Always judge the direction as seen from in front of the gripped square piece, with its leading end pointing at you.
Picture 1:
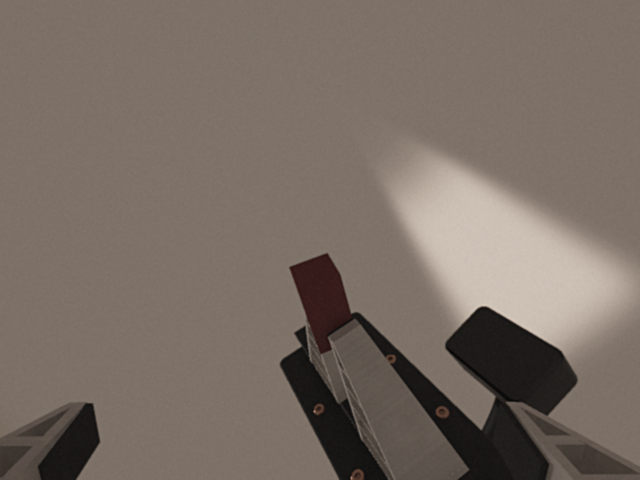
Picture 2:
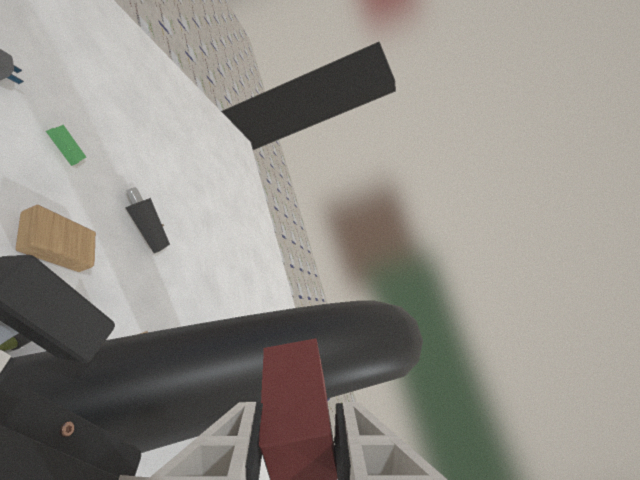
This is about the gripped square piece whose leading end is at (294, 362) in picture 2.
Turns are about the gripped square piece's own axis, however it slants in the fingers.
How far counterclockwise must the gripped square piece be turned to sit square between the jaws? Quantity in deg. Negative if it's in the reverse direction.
10
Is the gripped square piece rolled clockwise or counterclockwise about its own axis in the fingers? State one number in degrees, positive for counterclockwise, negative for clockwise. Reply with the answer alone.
-10
